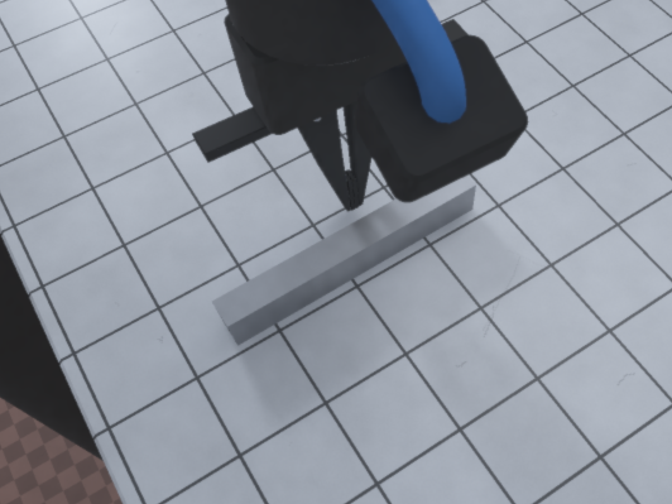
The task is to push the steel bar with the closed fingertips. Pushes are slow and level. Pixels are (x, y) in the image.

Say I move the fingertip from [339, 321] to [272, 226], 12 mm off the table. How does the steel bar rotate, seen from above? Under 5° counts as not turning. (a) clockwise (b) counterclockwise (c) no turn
a
